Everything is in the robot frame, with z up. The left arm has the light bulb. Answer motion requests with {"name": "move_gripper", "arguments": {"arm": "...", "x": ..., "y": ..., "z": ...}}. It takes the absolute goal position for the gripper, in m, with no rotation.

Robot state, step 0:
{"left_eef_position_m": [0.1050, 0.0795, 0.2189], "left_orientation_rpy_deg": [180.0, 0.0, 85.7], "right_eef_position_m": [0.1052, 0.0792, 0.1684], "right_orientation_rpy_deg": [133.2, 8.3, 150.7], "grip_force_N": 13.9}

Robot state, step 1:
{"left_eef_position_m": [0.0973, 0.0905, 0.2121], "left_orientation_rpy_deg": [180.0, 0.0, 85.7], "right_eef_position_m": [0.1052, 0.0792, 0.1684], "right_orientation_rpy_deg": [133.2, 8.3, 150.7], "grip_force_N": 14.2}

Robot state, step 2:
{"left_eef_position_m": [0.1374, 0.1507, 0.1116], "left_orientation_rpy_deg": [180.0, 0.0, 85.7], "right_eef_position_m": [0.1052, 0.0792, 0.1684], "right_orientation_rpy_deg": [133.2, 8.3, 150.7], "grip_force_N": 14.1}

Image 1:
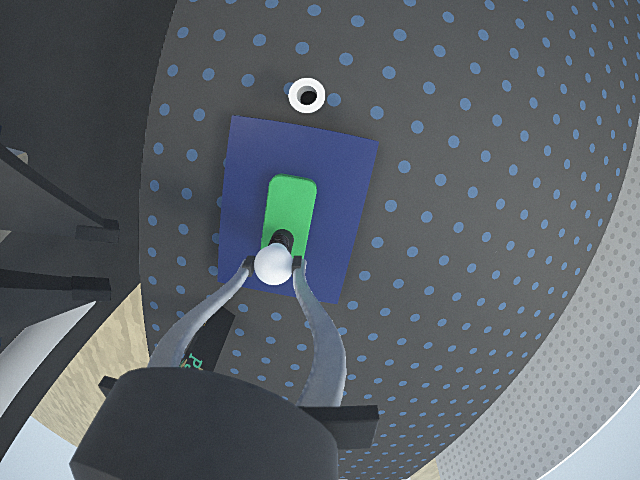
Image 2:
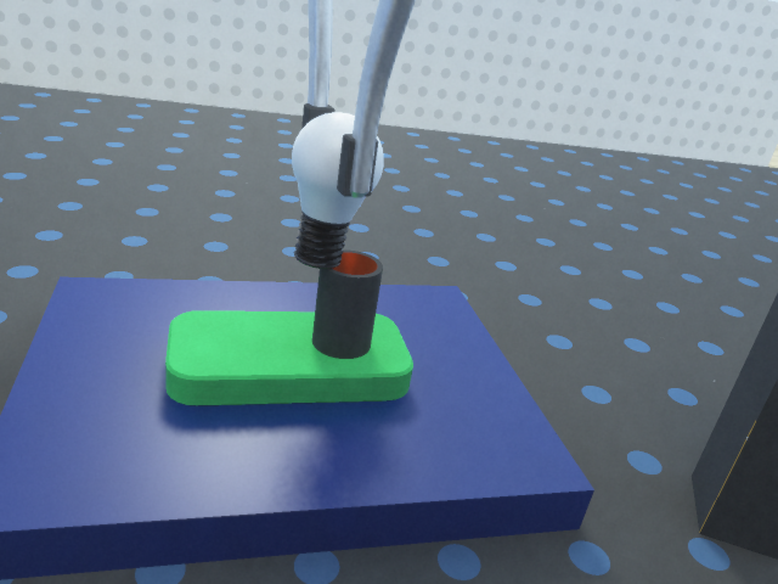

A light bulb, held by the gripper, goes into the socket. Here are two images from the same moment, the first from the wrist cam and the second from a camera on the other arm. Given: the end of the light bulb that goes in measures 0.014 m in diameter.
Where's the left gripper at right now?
[0.1374, 0.1507, 0.1116]
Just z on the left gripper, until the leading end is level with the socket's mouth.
{"name": "move_gripper", "arguments": {"arm": "left", "x": 0.1374, "y": 0.1507, "z": 0.1108}}
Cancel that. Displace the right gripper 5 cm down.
{"name": "move_gripper", "arguments": {"arm": "right", "x": 0.1052, "y": 0.0792, "z": 0.1184}}
